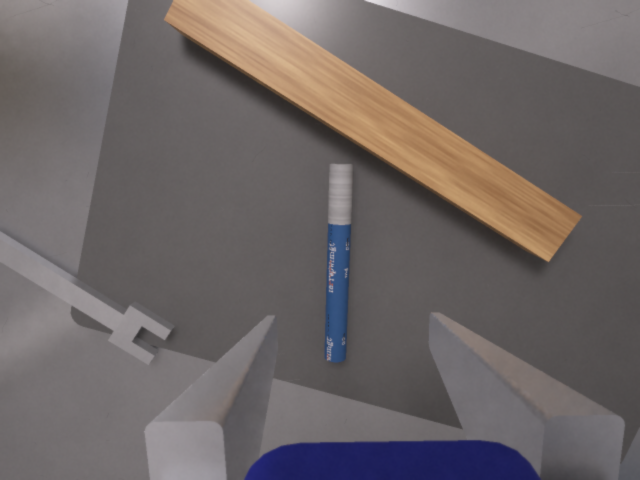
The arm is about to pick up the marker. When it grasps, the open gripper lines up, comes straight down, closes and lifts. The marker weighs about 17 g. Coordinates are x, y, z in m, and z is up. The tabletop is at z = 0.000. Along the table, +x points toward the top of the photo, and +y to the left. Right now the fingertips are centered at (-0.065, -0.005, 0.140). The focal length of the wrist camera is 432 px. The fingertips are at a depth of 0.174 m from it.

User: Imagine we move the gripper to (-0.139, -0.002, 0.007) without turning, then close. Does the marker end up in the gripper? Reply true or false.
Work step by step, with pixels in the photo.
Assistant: Open fingertips: (294, 354) and (376, 352)
Their height above the table: 0.007 m
Way in: clear.
The fingers overlap it by 0.009 m from their tips.
Width at the pads: 0.015 m
Once gripped, the pads press on it head-on.
Weight: about 17 g
Center of mass: (338, 264), 0.067 m horizontally from the middle of where it's gripped
The pads can hold that.
Answer: true

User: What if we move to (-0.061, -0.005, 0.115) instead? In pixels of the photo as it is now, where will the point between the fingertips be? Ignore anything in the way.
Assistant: (349, 302)

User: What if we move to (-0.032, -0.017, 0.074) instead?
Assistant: (368, 225)

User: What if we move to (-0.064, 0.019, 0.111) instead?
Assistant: (297, 305)
